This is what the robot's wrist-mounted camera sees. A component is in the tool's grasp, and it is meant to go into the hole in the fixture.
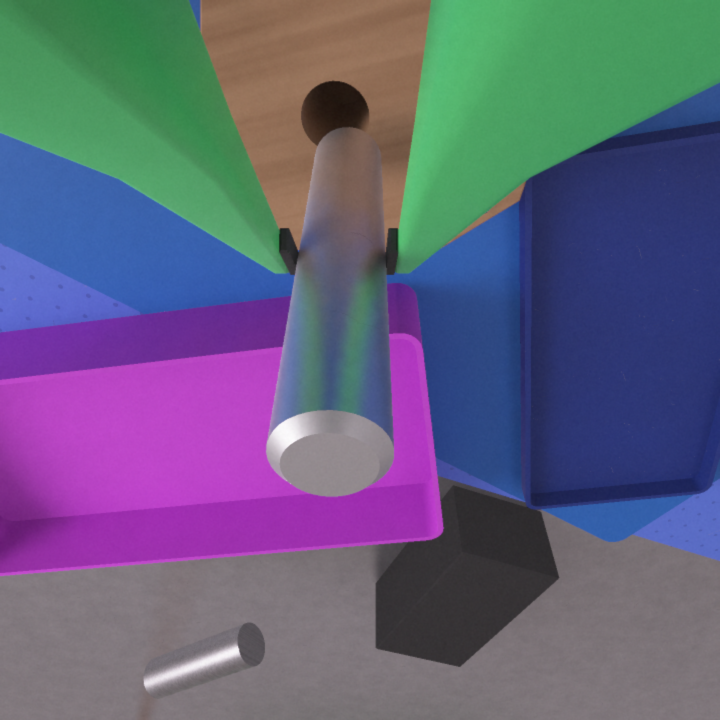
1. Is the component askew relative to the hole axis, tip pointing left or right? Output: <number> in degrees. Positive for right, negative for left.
-1

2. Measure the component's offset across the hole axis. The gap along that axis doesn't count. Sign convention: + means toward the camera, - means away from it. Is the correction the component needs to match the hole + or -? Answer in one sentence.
The correction is +.

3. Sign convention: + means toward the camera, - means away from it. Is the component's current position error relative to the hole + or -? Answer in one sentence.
The error is -.

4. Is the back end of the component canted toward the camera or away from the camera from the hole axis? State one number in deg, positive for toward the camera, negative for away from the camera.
-3

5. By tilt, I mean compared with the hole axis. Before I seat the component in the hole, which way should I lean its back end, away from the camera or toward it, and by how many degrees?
Toward the camera, by 3 degrees.

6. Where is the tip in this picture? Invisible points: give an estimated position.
(348, 157)

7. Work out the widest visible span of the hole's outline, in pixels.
72 px

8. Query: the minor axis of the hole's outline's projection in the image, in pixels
68 px

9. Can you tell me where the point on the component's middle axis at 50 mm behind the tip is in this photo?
(342, 260)

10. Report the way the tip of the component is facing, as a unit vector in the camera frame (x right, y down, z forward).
[0.00, -0.65, 0.76]

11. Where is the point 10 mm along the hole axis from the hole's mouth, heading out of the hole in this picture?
(333, 129)

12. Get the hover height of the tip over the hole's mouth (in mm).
6.6 mm

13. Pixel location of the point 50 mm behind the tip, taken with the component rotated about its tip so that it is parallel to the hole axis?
(340, 247)

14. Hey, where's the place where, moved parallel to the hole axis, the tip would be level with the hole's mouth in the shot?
(349, 149)

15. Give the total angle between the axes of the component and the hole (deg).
3°

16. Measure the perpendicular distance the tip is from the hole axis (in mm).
8.8 mm
